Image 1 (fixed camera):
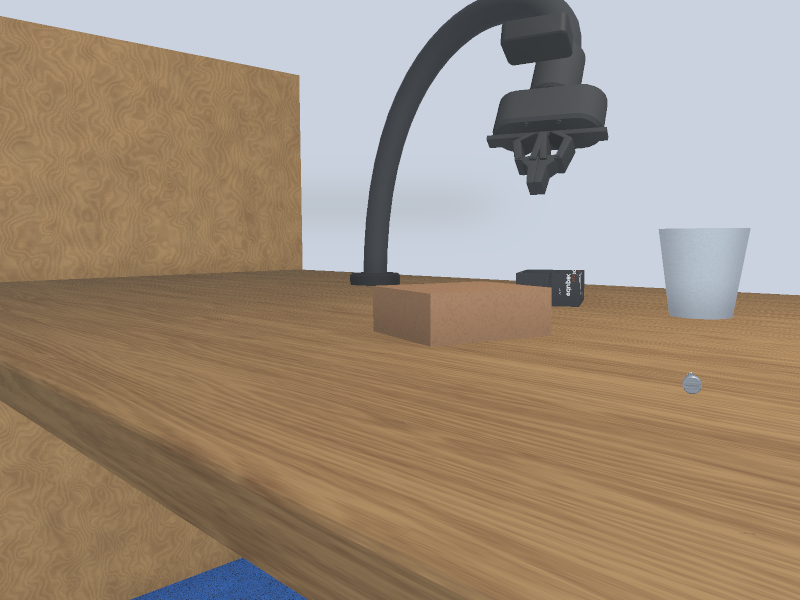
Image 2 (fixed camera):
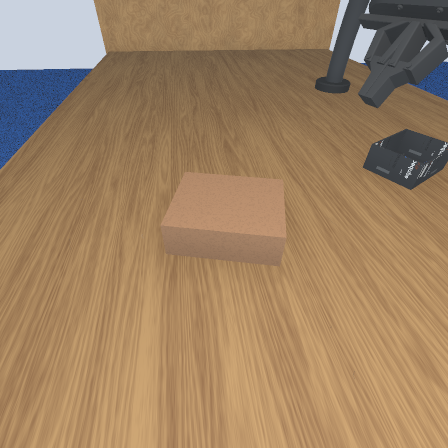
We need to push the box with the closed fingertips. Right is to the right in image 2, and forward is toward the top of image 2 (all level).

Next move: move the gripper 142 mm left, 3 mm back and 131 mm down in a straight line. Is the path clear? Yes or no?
No
